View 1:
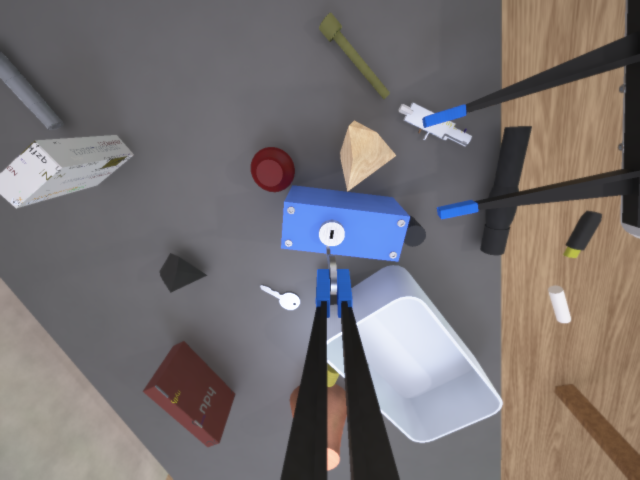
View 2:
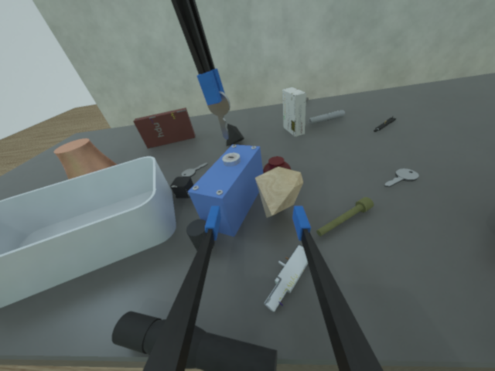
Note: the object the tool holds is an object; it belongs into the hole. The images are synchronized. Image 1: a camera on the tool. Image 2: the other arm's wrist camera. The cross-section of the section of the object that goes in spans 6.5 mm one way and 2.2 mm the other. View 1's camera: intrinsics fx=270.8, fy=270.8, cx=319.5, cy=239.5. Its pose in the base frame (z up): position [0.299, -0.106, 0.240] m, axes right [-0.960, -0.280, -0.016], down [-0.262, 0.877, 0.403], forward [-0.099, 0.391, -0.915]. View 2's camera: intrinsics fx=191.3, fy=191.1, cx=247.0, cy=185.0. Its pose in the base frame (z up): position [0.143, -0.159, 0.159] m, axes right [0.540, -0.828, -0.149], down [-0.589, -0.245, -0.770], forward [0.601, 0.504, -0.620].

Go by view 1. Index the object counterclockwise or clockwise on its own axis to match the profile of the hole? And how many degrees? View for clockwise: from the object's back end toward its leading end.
Hard to tell from this view: probably between 30.0° clockwise and 2.0° clockwise. A closer look or another angle would help.

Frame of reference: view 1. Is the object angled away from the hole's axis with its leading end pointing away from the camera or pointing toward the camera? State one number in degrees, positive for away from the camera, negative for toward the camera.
1.0

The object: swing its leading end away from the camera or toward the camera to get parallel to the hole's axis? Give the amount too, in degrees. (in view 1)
Toward, 1.0°

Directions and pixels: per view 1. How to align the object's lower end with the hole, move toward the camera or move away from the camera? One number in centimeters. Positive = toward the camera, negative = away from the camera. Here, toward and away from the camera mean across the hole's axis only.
0.11

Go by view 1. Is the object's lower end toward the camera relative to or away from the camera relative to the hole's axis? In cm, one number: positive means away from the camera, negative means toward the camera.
0.11

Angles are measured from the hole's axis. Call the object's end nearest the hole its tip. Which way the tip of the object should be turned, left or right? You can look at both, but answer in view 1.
It should be turned to the right.

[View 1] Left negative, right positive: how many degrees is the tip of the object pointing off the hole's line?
-3.6°

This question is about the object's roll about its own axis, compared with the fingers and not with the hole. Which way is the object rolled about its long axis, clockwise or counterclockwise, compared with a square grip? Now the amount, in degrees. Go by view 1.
Can't tell exactly from this view: probably between 6.0° clockwise and 22.0° counterclockwise. A closer look or another angle would help.
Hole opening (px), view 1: (331, 234)
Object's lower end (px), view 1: (327, 247)
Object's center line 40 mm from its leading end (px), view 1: (332, 278)
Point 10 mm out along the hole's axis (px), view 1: (332, 240)
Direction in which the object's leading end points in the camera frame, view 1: [-0.05, -0.38, 0.92]
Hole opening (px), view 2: (231, 157)
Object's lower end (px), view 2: (227, 139)
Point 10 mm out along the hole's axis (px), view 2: (229, 148)
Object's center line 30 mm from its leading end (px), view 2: (219, 109)
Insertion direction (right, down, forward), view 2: [0.15, 0.77, 0.62]
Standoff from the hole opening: 1.93 cm
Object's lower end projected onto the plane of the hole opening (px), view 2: (230, 155)
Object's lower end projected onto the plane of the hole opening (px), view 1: (327, 236)

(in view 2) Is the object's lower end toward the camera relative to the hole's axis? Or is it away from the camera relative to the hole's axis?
Away
